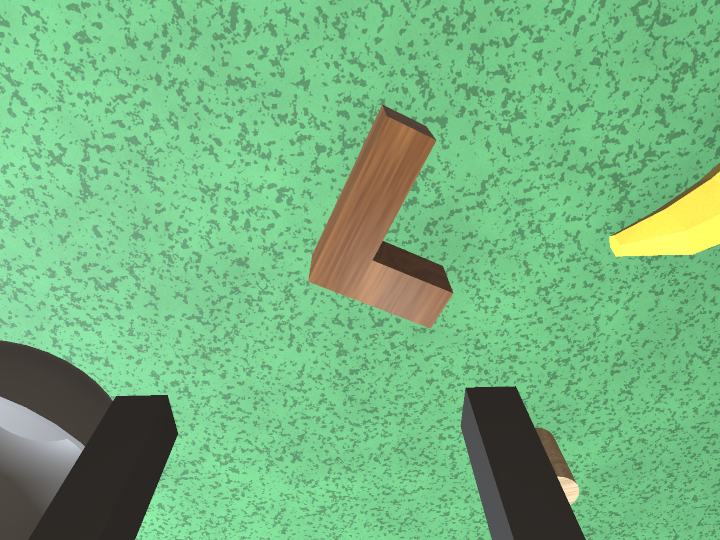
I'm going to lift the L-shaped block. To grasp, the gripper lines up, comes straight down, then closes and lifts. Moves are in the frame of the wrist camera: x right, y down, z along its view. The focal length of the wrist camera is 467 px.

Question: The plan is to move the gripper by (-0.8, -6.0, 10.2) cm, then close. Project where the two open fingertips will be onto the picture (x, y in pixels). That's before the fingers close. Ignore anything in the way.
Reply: (240, 226) and (400, 223)

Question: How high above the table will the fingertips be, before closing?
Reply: 0.7 cm

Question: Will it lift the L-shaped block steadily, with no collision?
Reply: Yes.
